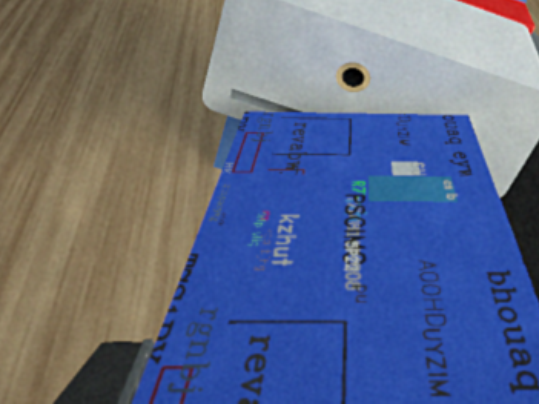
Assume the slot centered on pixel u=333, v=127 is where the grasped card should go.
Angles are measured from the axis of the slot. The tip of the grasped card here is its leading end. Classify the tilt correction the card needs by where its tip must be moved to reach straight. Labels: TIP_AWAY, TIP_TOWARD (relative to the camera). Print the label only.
TIP_TOWARD

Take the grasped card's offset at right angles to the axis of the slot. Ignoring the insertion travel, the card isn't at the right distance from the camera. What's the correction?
Move it farther from the camera.

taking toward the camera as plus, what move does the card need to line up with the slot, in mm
-10.2 mm

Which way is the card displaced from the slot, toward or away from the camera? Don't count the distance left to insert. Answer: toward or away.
toward

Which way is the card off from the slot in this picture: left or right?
right

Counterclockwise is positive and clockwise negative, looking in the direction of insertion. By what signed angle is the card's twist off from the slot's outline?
+18°

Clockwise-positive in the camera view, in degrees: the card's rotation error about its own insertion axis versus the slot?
-18°

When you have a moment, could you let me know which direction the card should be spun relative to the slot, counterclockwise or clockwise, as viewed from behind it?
Clockwise

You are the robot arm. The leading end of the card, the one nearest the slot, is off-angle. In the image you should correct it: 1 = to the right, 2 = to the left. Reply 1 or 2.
1

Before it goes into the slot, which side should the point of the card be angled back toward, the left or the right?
It should be angled back toward the right.
